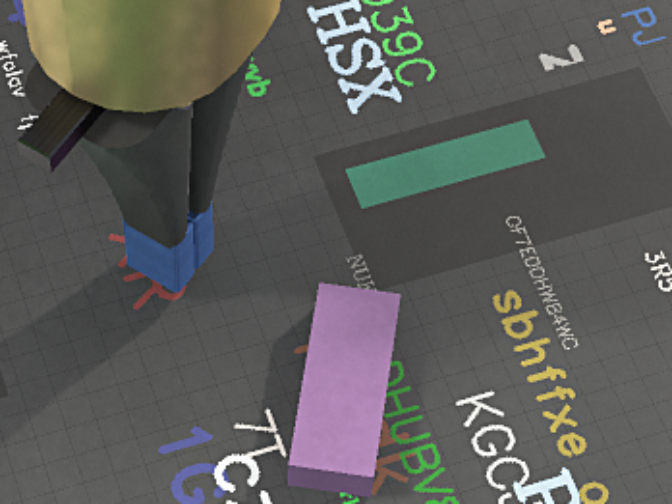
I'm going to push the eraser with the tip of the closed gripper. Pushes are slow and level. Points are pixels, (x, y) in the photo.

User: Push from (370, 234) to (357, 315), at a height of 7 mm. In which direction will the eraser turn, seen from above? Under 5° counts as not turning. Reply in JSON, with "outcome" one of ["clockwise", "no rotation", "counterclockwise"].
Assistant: {"outcome": "no rotation"}
